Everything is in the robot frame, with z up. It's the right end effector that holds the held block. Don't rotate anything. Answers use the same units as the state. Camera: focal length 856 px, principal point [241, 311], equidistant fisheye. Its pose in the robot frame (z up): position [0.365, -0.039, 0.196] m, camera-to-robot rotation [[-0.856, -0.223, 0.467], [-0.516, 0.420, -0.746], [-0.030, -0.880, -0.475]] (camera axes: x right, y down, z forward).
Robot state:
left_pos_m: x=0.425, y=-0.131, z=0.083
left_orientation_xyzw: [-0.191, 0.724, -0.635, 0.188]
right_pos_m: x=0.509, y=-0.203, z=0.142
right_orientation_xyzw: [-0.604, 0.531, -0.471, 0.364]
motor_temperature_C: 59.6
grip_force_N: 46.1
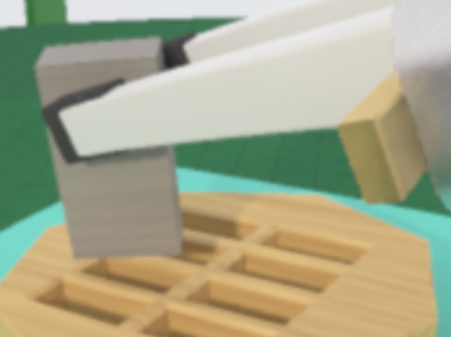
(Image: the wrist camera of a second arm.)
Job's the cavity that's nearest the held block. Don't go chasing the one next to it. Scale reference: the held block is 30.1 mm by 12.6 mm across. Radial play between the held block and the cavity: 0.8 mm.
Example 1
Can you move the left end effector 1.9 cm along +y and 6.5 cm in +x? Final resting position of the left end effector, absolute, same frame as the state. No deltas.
x=0.490, y=-0.112, z=0.083
